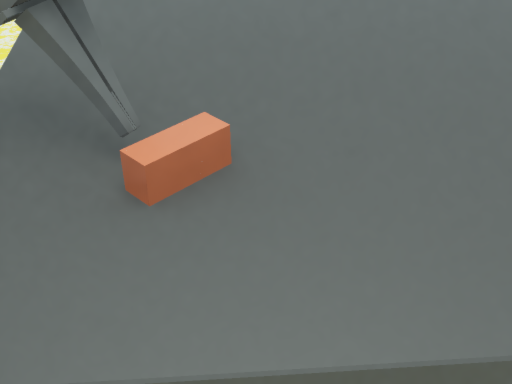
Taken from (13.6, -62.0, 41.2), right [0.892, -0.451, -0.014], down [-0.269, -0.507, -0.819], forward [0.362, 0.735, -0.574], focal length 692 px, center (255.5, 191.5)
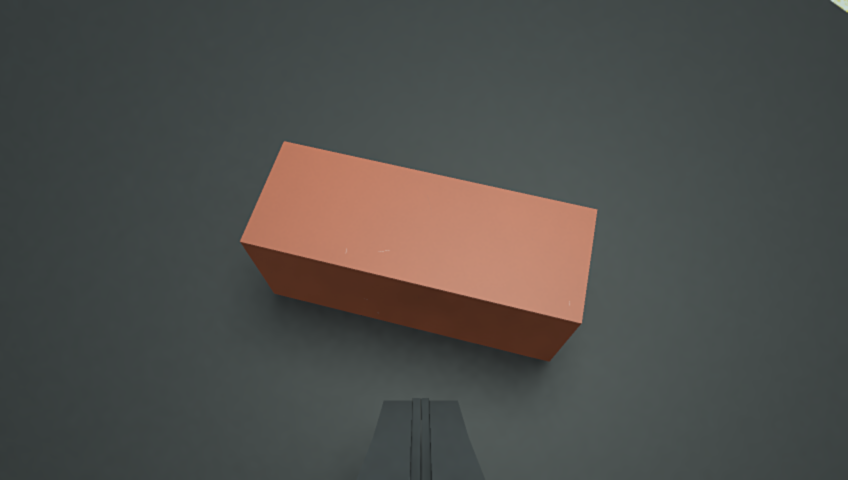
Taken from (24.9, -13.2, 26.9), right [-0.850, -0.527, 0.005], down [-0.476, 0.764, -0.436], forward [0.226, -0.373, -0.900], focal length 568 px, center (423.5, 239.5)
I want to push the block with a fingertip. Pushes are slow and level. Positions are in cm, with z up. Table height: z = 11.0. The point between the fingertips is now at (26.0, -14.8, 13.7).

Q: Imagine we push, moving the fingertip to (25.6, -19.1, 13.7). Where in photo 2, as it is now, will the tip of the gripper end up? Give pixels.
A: (524, 276)

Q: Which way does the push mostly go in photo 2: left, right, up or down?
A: up

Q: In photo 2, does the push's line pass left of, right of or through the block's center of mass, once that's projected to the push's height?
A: Right of it

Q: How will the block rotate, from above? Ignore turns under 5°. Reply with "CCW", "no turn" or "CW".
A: CCW
